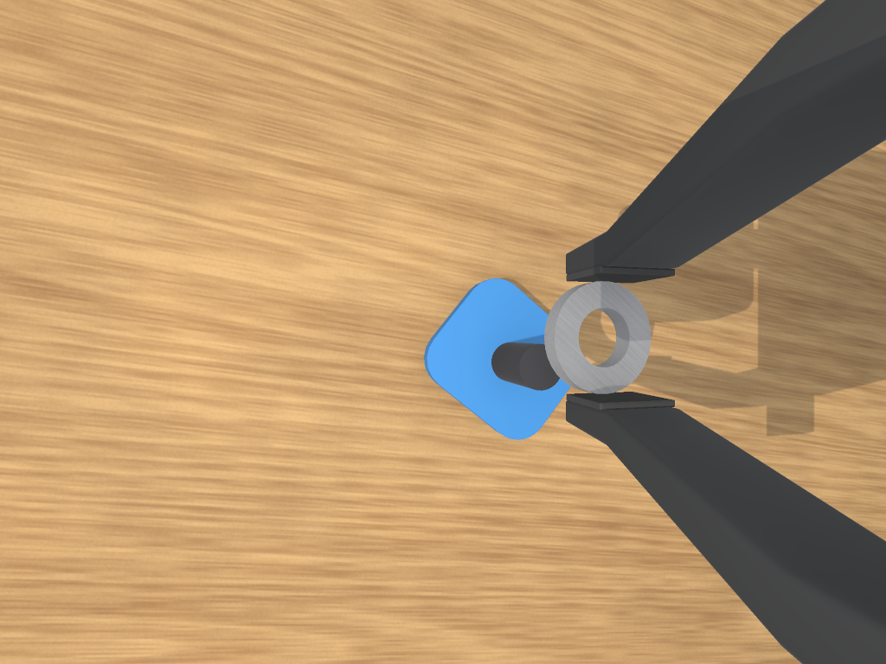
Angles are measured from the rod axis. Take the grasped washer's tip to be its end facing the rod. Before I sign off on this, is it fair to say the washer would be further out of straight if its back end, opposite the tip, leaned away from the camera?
Yes
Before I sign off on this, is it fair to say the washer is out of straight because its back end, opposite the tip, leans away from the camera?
Yes
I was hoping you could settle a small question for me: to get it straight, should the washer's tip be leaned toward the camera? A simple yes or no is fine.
No
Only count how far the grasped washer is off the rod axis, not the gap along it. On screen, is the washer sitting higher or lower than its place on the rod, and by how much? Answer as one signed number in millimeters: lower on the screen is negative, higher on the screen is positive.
+9.9 mm
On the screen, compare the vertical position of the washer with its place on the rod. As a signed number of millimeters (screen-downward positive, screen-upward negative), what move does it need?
+9.9 mm
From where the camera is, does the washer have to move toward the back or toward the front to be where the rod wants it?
front
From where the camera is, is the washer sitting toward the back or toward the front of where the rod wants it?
back
